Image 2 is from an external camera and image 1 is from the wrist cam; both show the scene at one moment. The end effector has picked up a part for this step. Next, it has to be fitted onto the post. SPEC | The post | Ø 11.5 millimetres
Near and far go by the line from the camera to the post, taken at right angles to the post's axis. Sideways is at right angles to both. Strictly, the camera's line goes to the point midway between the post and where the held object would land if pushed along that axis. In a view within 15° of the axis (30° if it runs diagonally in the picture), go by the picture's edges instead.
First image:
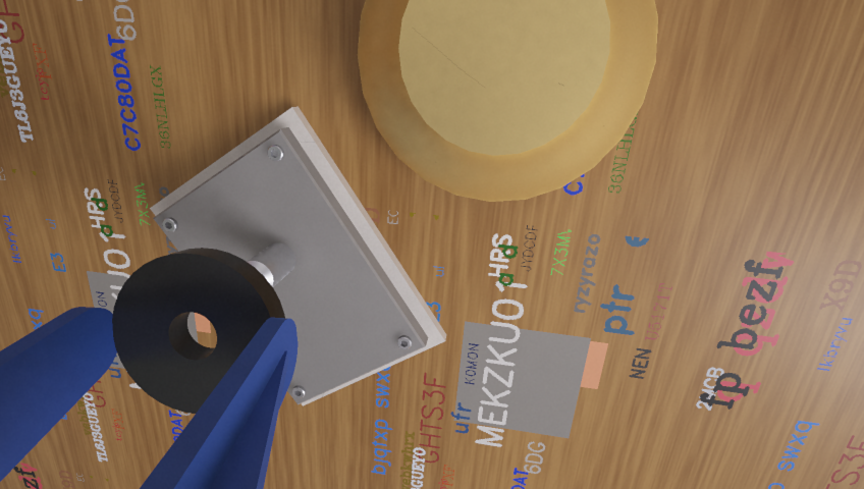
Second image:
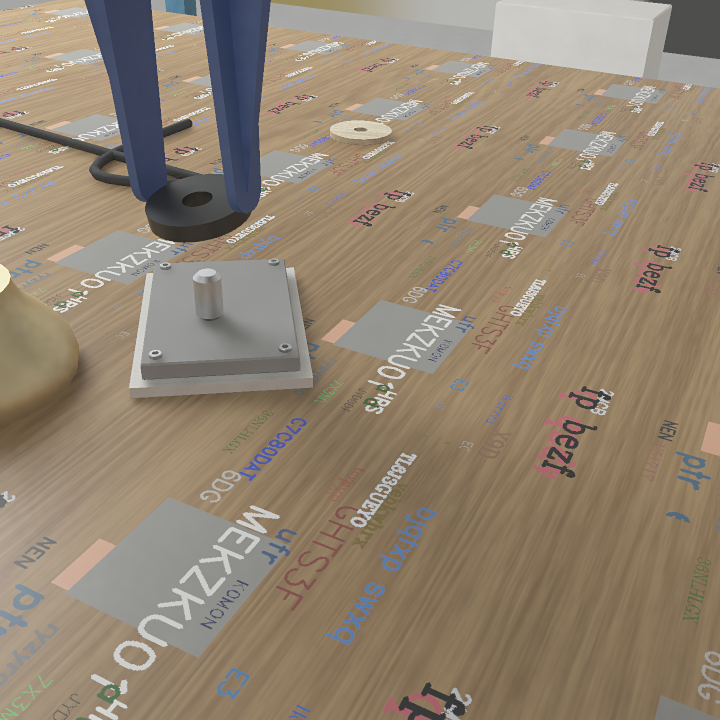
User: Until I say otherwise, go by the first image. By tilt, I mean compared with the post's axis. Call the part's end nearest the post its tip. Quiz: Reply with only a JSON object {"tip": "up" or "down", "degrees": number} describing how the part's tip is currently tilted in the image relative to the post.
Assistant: {"tip": "down", "degrees": 5.4}

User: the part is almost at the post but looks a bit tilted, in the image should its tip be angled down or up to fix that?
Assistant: its tip should be angled up.

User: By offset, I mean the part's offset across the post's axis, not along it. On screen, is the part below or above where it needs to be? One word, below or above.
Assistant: below

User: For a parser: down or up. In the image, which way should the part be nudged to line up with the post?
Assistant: up

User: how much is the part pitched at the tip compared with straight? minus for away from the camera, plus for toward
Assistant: -8.9°
